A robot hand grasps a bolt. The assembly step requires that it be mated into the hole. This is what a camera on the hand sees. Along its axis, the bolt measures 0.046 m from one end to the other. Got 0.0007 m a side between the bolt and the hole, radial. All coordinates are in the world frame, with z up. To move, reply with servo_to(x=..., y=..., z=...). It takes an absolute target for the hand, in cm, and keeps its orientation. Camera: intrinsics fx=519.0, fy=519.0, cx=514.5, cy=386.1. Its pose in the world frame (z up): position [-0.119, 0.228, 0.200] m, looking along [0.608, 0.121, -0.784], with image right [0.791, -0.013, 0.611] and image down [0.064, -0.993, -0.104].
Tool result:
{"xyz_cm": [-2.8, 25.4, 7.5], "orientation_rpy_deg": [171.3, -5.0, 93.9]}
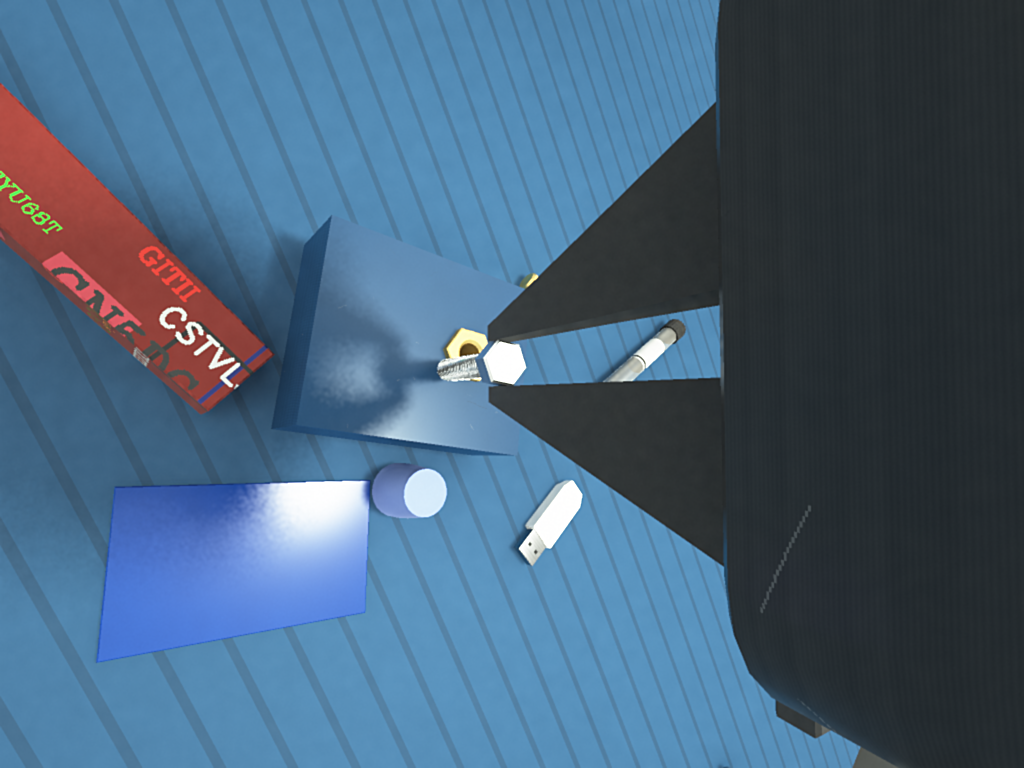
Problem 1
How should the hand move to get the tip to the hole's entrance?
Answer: servo_to(x=-1.7, y=26.1, z=7.4)
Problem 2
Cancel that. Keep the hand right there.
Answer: servo_to(x=-2.8, y=25.4, z=7.5)
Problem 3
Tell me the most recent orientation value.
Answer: [171.3, -5.0, 93.9]
